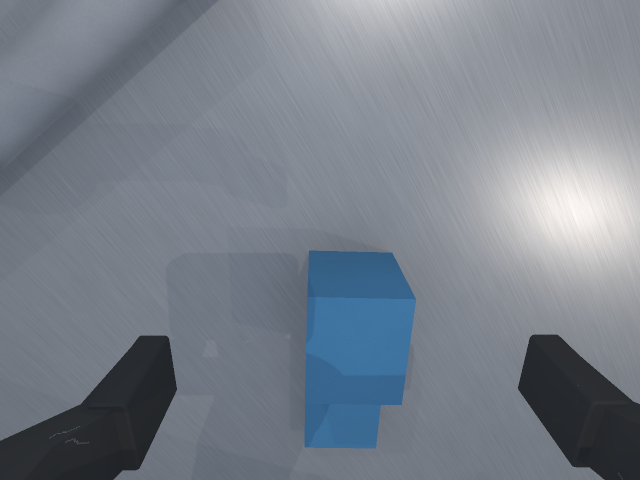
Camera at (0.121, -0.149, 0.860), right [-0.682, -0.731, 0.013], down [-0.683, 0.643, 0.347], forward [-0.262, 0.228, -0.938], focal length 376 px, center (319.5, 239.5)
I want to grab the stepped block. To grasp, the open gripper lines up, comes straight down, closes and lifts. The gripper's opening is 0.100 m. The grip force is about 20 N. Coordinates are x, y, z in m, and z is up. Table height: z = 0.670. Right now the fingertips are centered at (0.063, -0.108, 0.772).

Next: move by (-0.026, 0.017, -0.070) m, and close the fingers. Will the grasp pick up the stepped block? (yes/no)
yes

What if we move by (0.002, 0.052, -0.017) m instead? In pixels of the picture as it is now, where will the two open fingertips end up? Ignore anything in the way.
(93, 412) and (373, 411)

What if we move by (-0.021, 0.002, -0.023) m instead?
(240, 359) and (517, 358)

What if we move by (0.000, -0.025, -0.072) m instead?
(266, 226) and (487, 227)
